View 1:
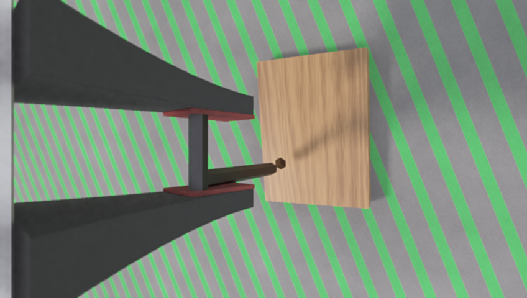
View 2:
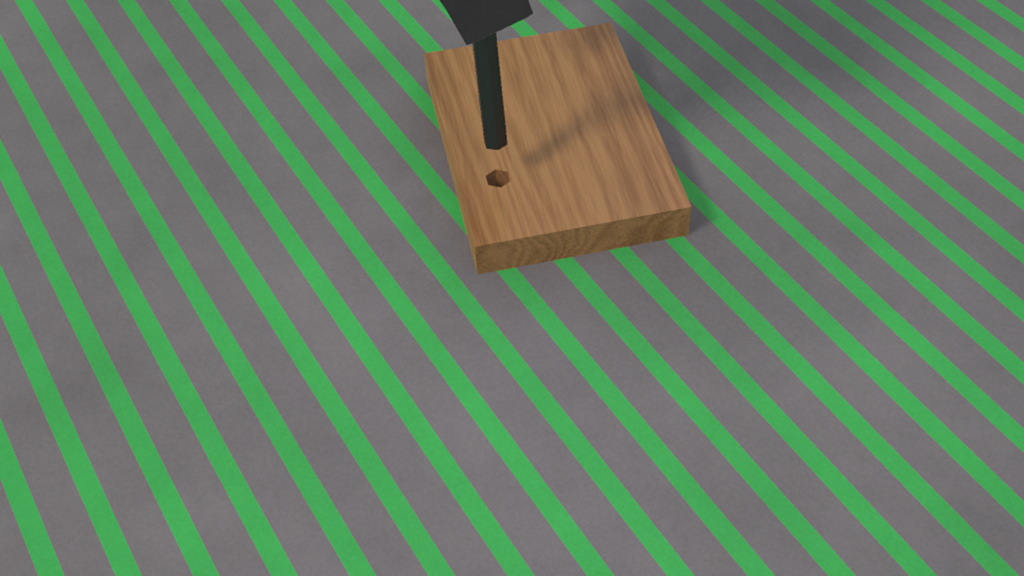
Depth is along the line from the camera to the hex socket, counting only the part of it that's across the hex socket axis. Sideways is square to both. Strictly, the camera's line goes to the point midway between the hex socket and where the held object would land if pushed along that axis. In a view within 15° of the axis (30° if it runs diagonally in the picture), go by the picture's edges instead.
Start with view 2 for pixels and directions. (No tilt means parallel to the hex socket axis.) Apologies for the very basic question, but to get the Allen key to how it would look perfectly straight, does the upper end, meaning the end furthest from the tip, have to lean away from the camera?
No
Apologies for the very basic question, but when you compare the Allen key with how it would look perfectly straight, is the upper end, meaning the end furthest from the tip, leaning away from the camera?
Yes
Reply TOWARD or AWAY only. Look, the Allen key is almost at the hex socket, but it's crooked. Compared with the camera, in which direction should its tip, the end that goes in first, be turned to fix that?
AWAY
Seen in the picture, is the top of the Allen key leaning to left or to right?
left
